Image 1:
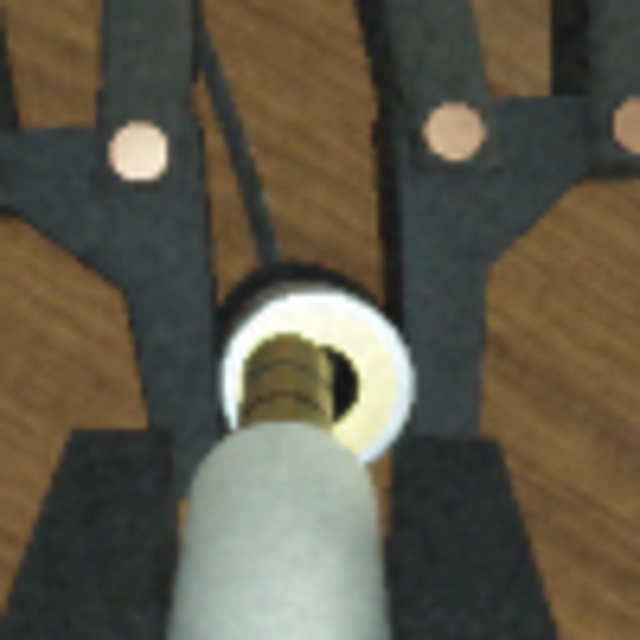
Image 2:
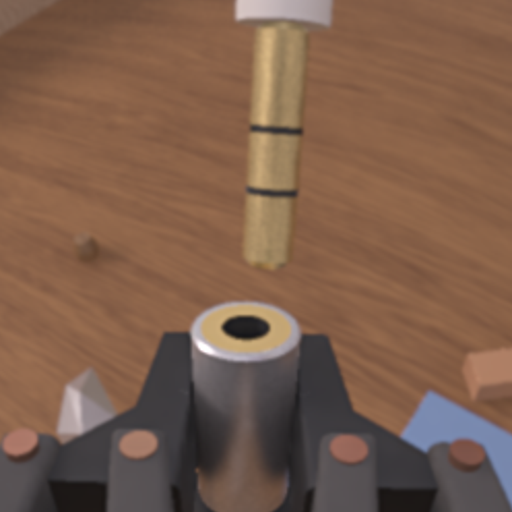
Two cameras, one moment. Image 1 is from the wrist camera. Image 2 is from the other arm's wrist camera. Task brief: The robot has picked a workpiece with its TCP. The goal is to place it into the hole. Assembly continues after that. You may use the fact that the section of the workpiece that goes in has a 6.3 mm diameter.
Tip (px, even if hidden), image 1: (285, 370)
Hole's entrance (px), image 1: (316, 385)
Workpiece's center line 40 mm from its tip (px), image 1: (280, 574)
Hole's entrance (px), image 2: (246, 327)
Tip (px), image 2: (267, 264)
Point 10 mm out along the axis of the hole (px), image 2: (247, 262)
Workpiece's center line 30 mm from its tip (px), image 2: (283, 24)
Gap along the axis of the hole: 10.8 mm
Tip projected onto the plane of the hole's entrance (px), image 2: (264, 336)
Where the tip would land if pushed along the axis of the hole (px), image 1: (282, 361)
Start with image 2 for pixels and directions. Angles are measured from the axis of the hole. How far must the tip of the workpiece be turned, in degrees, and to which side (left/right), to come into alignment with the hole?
2 degrees, right
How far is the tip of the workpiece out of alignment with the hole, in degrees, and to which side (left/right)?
2 degrees, left
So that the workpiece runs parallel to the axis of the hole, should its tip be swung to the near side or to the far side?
Far side
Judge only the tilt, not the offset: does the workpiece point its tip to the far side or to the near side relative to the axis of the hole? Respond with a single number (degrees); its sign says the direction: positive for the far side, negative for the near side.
-12
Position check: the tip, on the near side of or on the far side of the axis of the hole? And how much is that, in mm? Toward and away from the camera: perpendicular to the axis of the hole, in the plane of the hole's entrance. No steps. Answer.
Near side, 2.1 mm
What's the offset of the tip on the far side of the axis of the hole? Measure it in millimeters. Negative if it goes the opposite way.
-2.1
